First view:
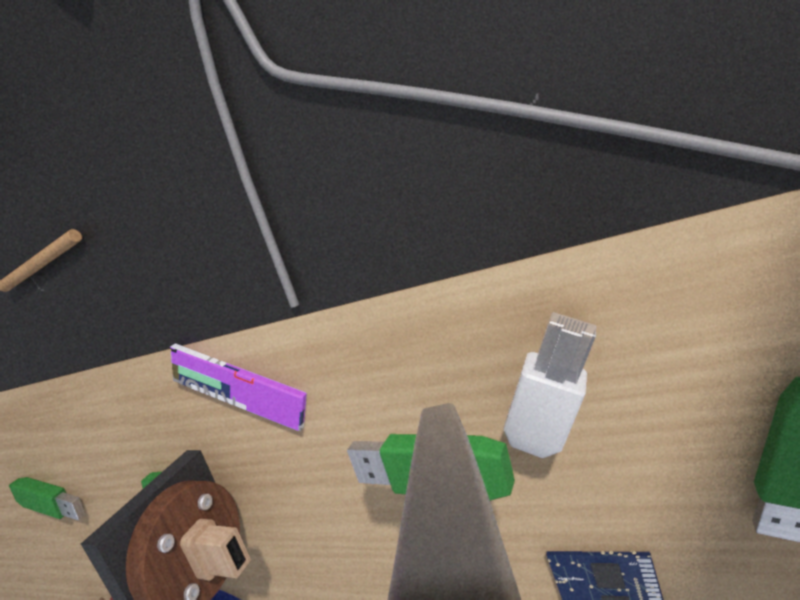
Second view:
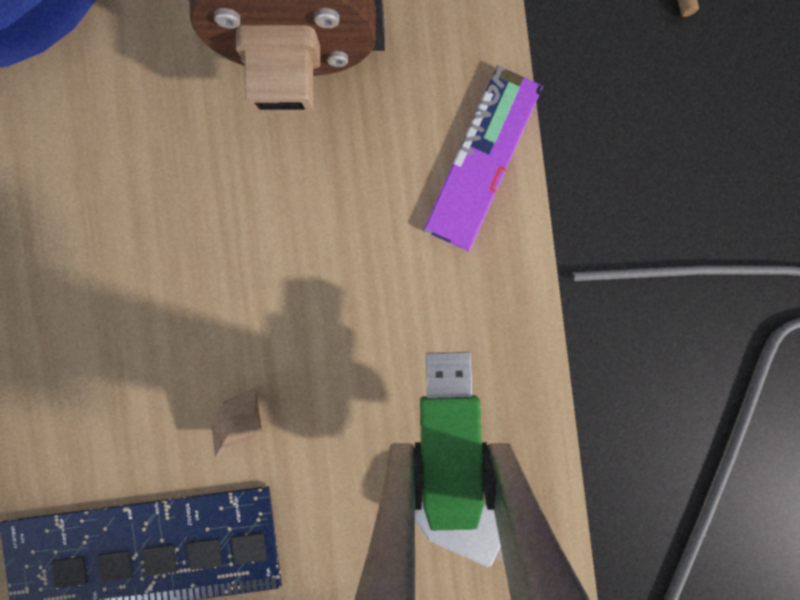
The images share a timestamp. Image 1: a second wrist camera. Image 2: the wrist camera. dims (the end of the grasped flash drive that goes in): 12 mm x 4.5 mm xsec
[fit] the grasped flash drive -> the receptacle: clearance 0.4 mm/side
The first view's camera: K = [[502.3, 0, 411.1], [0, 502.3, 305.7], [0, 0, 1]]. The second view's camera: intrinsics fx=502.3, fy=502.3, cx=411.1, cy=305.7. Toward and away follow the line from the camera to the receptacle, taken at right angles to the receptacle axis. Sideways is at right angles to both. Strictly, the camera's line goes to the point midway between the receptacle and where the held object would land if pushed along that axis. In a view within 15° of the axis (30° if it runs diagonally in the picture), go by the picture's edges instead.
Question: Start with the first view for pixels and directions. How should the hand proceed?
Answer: Swing the grasped flash drive's rear end 3° further from the camera, pivoting on its tip. Move the grasped flash drive 30.4 mm toward the bottom of the picture and 32.4 mm further from the camera. Then push it straight in.
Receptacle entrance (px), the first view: (236, 552)
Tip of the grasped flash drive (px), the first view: (355, 461)
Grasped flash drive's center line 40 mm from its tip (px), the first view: (485, 468)
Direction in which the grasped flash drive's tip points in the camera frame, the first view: [-0.89, 0.10, 0.45]
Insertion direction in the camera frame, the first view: [-0.91, 0.10, 0.40]
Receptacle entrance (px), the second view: (280, 106)
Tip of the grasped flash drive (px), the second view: (447, 352)
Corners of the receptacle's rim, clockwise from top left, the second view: (253, 102), (302, 102), (305, 109), (259, 109)
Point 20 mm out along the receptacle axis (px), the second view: (281, 180)
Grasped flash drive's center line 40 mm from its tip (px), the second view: (452, 503)
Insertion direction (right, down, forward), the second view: [-0.01, -1.00, -0.01]
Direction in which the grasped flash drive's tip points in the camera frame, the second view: [-0.03, -1.00, 0.04]
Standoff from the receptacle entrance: 66.6 mm
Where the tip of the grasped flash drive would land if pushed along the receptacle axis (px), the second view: (445, 104)
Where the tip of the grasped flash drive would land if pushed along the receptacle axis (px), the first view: (189, 457)
